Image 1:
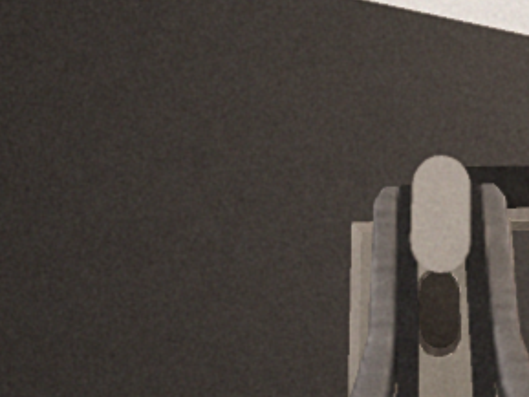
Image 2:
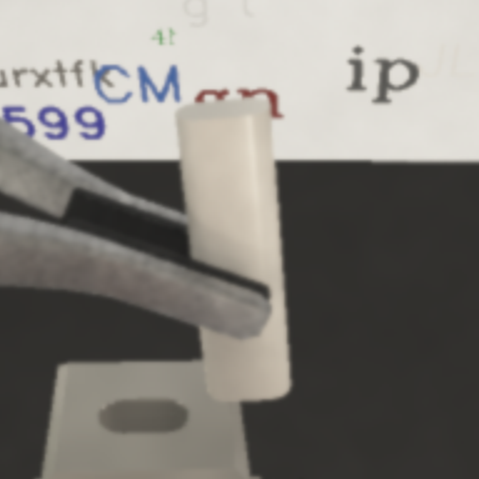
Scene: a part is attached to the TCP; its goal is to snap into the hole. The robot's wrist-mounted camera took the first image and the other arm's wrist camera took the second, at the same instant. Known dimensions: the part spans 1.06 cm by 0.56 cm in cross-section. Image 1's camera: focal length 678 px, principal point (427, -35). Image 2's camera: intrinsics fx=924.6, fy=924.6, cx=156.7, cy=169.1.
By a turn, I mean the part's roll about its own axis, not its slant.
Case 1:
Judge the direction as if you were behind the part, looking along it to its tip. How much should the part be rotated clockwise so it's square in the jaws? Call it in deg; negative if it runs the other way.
-3.1
